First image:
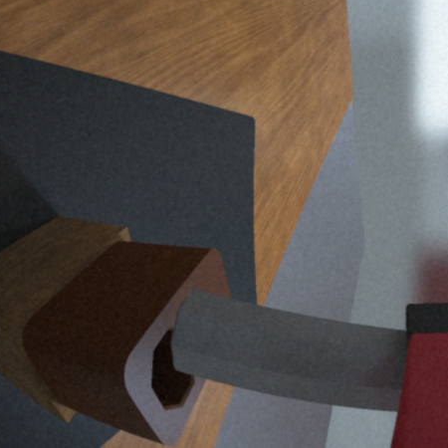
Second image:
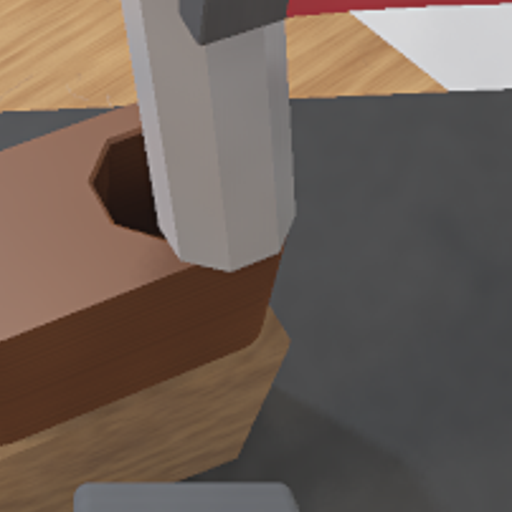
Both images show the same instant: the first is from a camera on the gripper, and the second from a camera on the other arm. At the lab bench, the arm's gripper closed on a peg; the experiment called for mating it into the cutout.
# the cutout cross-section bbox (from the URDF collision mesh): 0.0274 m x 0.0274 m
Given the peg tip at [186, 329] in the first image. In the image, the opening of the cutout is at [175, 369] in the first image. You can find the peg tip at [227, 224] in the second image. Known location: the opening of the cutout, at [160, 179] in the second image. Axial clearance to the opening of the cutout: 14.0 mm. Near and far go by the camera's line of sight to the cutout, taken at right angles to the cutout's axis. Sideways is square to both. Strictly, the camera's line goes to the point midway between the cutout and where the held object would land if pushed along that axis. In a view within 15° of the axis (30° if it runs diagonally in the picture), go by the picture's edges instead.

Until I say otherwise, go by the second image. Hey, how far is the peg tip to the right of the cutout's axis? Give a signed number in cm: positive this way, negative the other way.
1.5

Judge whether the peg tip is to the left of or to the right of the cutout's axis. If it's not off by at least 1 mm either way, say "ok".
Right

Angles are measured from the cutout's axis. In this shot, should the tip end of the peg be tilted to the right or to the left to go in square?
It should be tilted to the left.

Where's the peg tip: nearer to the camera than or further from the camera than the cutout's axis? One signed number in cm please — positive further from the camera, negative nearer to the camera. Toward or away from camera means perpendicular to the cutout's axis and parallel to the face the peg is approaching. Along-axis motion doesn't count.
-1.8

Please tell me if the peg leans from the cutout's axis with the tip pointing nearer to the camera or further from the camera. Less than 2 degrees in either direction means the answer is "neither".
Nearer
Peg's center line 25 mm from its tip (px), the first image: [265, 350]
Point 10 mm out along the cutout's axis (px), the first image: [199, 374]
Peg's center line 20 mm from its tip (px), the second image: [219, 152]
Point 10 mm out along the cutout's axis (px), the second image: [163, 153]
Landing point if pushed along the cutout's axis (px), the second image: [220, 259]
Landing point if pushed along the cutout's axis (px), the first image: [149, 323]
